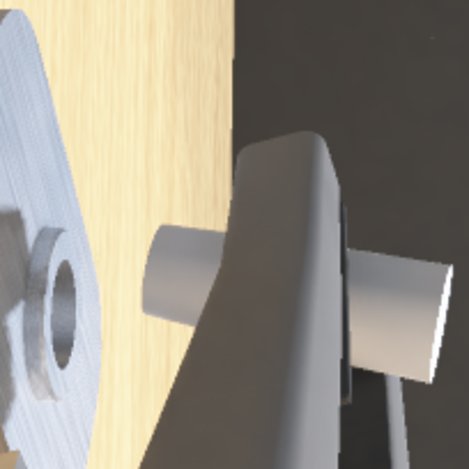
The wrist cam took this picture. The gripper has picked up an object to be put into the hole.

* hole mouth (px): [64, 314]
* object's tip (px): [154, 269]
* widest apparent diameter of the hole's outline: 110 px
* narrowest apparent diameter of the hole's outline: 25 px
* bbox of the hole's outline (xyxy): [51, 259, 76, 369]
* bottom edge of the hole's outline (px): [62, 369]
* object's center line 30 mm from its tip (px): [435, 323]
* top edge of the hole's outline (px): [65, 259]
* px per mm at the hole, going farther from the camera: 2.1
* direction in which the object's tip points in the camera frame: [-0.97, -0.17, 0.15]
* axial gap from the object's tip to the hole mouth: 11 mm
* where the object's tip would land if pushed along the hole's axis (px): [55, 268]
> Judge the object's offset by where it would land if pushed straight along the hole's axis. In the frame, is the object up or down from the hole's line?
It's up from the line in the frame.
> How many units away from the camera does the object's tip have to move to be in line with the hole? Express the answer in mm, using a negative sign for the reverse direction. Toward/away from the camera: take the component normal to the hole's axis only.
5
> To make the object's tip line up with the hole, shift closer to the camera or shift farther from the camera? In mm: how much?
farther, 5 mm
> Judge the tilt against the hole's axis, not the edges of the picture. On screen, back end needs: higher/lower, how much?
Higher, 10°
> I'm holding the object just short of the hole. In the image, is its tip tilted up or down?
Up
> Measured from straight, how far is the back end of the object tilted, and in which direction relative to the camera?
2°, toward the camera
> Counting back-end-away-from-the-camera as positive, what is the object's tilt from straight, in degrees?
-2 degrees
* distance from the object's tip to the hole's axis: 7 mm
